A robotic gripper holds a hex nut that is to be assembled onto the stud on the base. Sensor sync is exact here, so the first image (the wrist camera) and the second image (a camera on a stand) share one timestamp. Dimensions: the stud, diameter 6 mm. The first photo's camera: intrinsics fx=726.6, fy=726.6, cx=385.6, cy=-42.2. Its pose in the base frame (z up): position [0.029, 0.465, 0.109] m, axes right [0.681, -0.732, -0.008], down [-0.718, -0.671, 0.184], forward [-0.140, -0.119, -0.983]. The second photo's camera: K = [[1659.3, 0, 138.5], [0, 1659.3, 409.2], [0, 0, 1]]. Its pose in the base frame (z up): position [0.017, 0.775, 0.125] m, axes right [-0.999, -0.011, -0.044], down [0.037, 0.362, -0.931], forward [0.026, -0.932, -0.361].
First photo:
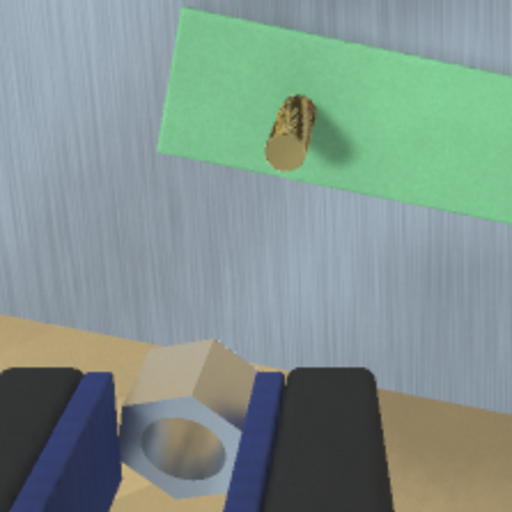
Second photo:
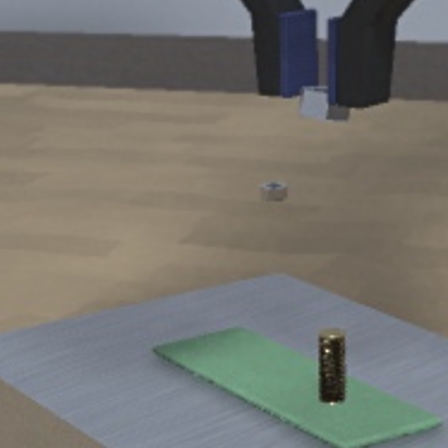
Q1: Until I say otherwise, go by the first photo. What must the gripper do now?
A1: Swing the hex nut's rear end 3° to the right and 11° toward the viewer, pivoting on its leading end. Shift the hex nut 2.2 mm away from the viewer. Then push it straight on.
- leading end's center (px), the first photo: (207, 386)
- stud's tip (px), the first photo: (285, 153)
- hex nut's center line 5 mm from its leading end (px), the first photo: (183, 448)
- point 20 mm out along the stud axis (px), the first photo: (259, 232)
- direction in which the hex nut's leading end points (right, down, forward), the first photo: [0.11, -0.34, 0.93]
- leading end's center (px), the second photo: (322, 116)
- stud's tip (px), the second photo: (332, 332)
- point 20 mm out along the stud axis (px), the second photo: (331, 239)
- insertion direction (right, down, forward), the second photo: [0.04, 0.93, 0.36]
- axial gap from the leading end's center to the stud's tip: 45.5 mm
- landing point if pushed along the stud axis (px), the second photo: (323, 334)
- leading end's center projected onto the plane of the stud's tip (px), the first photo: (288, 138)
